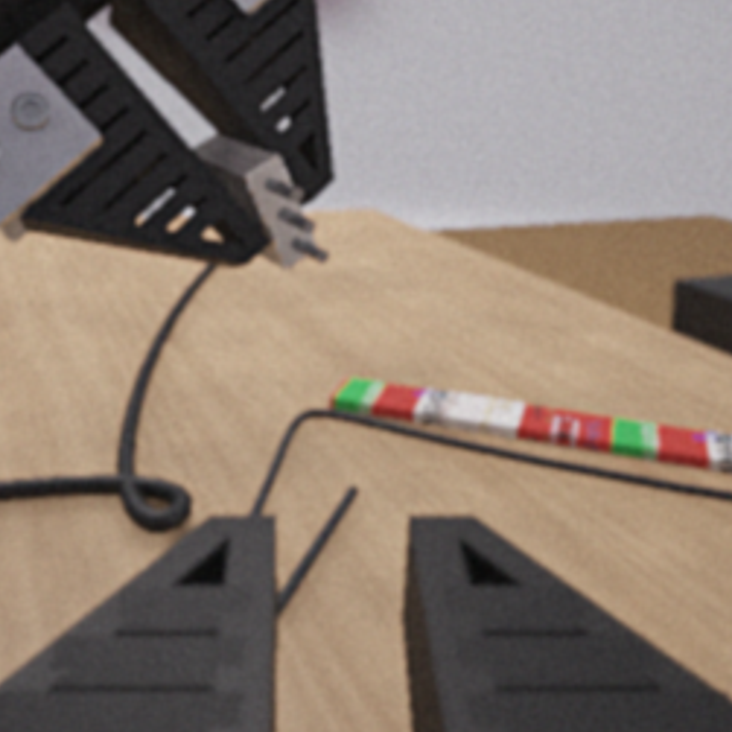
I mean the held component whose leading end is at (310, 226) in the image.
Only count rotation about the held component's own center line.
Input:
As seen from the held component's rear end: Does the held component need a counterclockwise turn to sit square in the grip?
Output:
no

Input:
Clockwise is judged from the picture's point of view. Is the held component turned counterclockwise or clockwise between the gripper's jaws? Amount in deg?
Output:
12° clockwise
